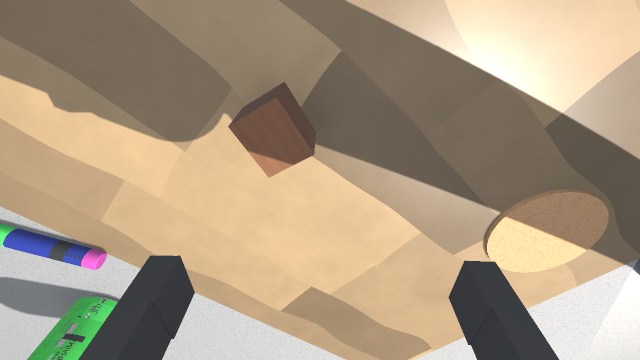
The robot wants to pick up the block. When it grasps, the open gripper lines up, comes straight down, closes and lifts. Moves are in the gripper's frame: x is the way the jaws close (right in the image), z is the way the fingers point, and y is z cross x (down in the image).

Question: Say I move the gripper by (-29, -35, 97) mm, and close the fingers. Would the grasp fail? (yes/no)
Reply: no

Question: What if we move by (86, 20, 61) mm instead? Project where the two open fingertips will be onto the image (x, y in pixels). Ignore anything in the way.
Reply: (374, 216) and (546, 219)

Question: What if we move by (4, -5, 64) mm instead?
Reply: (238, 177) and (420, 180)
